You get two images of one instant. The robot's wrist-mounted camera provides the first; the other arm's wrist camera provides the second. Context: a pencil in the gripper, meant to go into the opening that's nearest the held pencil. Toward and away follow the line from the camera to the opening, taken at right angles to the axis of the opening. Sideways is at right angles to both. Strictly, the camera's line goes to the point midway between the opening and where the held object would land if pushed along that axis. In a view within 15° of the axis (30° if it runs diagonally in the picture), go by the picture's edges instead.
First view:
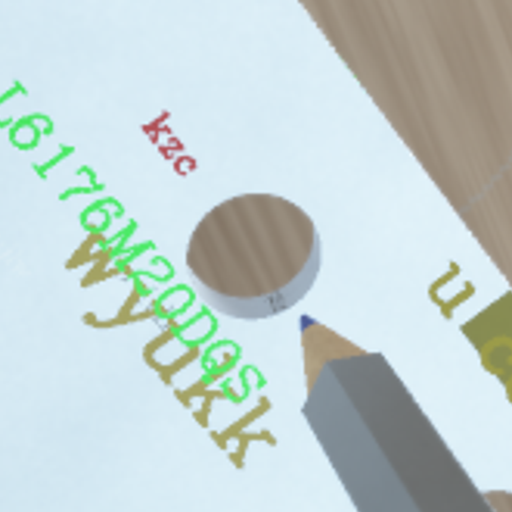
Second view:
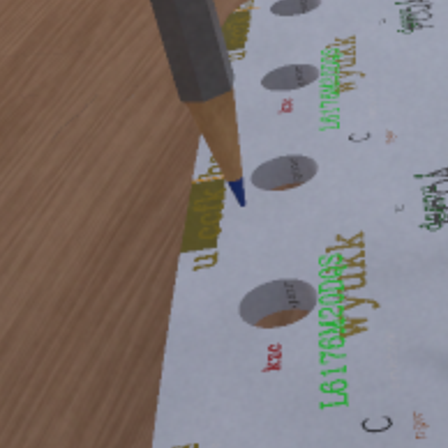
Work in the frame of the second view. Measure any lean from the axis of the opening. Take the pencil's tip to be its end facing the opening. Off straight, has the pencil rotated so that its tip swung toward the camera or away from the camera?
Toward the camera
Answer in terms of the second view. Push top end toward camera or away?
toward
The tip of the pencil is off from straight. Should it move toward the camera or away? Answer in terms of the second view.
away
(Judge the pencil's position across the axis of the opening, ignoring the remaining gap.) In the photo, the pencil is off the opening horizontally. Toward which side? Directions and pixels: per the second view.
The left side
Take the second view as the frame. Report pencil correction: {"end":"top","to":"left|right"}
{"end":"top","to":"right"}
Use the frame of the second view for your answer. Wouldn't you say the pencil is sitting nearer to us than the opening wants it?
No
